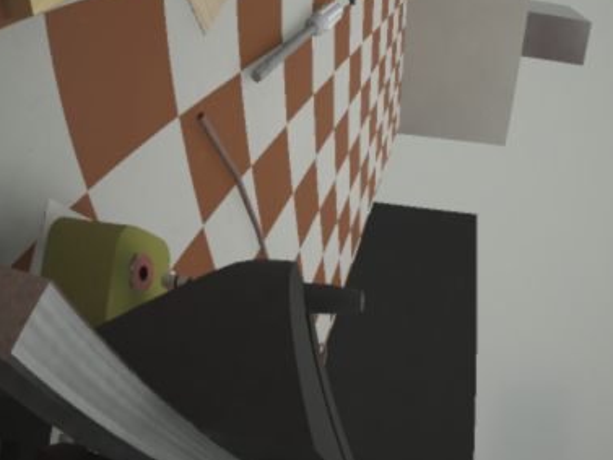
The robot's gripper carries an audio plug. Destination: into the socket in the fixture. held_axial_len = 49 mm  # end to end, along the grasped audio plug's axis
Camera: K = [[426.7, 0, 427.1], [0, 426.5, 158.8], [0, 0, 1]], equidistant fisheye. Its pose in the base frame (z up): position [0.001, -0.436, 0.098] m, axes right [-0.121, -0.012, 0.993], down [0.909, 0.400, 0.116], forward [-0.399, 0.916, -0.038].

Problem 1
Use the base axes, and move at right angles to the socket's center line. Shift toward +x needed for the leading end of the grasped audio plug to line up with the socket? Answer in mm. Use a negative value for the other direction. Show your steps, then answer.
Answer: Move toward the bottom of the picture ≈ -0.9 mm, along [0.99, 0.08, 0.10]
Move away from the viewer ≈ 0.3 mm, along [-0.08, 1.00, -0.01]
x: -0.9 × 0.99 + 0.3 × -0.08 = -0.9 mm
Final answer: -0.9

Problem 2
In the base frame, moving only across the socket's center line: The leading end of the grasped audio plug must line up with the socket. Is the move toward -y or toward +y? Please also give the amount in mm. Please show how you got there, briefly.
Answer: Move toward the bottom of the picture ≈ -0.9 mm, along [0.99, 0.08, 0.10]
Move away from the viewer ≈ 0.3 mm, along [-0.08, 1.00, -0.01]
y: -0.9 × 0.08 + 0.3 × 1.0 = 0.2 mm
Final answer: +y, 0.2 mm

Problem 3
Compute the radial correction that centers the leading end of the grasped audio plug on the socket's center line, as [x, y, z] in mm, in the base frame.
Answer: [-0.9, 0.2, -0.1]

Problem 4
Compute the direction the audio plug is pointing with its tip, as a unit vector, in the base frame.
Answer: [0.10, 0.00, -0.99]

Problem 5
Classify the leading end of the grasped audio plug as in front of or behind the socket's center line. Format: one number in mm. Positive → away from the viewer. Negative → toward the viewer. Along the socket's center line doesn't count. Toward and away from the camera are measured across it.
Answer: -0.3
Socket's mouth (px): (143, 273)
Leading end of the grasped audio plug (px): (163, 280)
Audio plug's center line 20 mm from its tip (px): (236, 290)
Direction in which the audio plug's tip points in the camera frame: [-1.00, -0.02, 0.00]

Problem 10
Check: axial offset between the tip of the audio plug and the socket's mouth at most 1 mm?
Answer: No
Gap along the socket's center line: 6.7 mm
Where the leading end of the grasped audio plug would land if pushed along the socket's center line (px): (142, 276)
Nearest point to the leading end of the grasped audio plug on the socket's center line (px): (164, 276)
